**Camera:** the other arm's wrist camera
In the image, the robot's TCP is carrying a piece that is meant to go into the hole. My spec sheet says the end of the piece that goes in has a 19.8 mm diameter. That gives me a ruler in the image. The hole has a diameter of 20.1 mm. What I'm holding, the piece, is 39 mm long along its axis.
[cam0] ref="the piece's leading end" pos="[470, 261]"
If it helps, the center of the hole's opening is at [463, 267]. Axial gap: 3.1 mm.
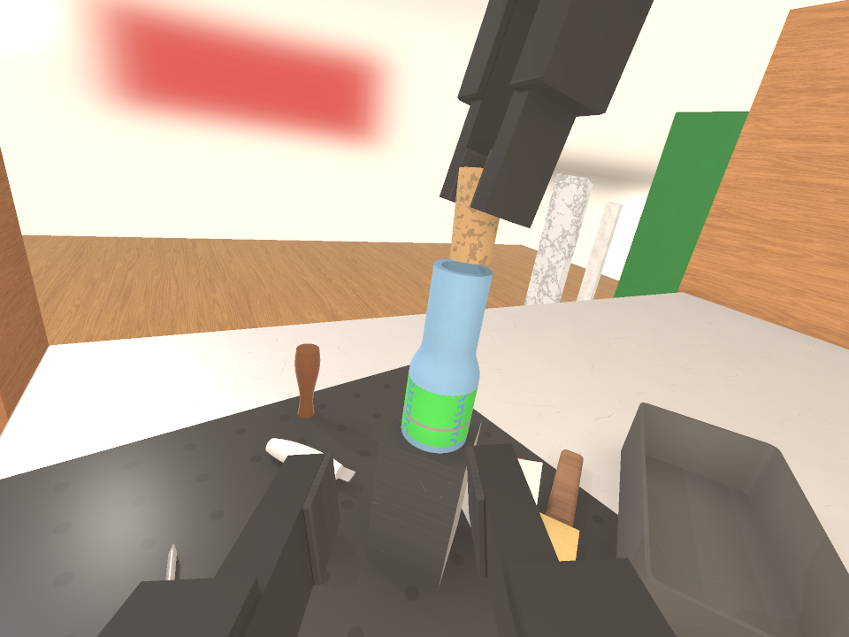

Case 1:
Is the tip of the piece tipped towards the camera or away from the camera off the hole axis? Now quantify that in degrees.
Towards, 7°
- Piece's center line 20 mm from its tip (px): [476, 215]
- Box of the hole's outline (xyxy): [441, 261, 485, 274]
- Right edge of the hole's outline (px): [485, 271]
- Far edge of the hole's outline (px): [464, 262]
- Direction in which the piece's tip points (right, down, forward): [-0.12, 0.96, 0.27]
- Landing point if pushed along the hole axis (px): [468, 267]
